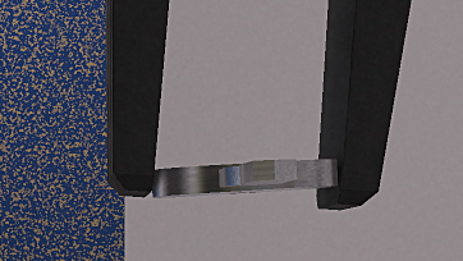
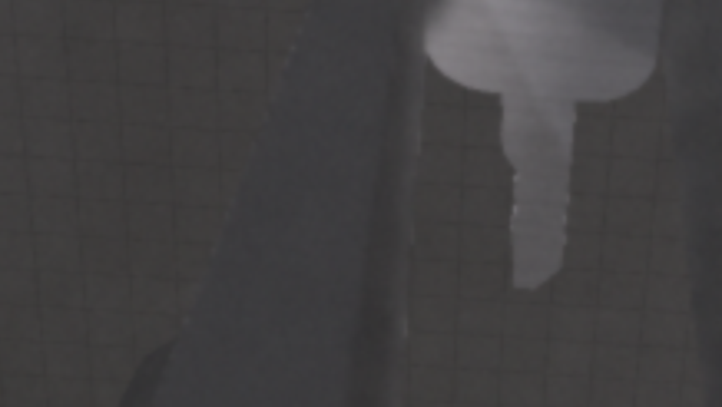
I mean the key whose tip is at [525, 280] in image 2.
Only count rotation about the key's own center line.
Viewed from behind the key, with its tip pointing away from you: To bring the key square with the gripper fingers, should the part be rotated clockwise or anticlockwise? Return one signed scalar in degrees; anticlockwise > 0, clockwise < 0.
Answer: +7

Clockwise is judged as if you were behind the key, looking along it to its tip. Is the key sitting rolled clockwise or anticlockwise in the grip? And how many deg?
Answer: 7° clockwise

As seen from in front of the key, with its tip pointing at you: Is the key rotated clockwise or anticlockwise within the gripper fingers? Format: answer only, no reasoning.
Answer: Anticlockwise

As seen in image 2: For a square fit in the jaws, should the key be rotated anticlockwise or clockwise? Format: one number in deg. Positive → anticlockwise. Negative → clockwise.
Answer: +7
